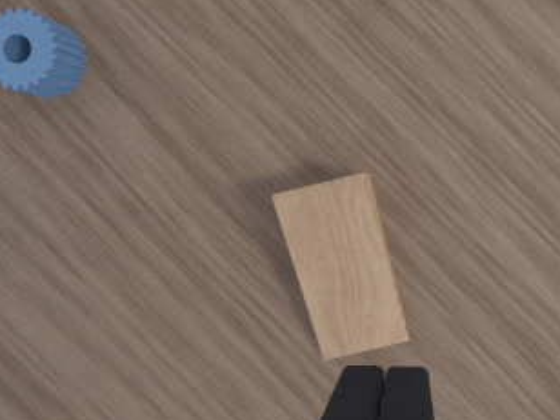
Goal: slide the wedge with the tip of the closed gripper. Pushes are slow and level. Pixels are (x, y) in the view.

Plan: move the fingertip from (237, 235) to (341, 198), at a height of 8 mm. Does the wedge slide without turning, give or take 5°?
No.
